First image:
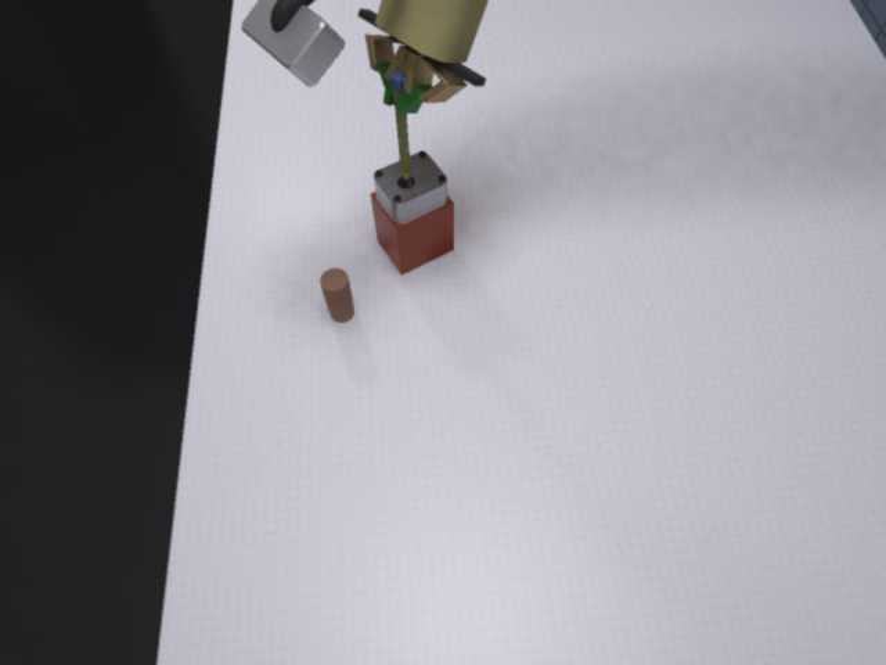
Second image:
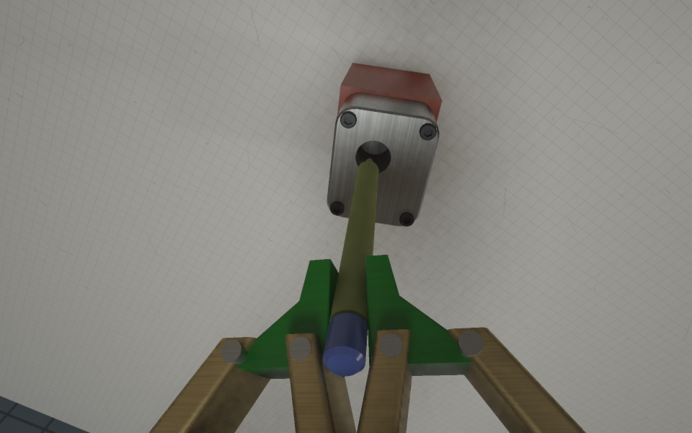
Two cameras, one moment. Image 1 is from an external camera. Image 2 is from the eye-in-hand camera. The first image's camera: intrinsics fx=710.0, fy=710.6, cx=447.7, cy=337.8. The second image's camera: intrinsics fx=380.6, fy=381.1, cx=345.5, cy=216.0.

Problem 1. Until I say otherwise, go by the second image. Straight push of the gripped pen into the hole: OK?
Yes. It's lined up and straight, so guide it straight in.
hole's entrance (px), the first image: (406, 182)
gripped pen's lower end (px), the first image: (406, 182)
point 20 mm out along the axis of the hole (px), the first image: (404, 165)
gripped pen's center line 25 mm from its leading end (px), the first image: (404, 160)
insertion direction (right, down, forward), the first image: [0.01, 0.51, 0.86]
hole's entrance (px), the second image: (373, 157)
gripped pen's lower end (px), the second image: (369, 158)
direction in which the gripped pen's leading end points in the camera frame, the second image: [0.10, -0.50, 0.86]
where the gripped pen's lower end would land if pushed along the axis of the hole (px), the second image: (370, 156)
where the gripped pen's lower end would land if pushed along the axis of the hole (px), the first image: (406, 183)
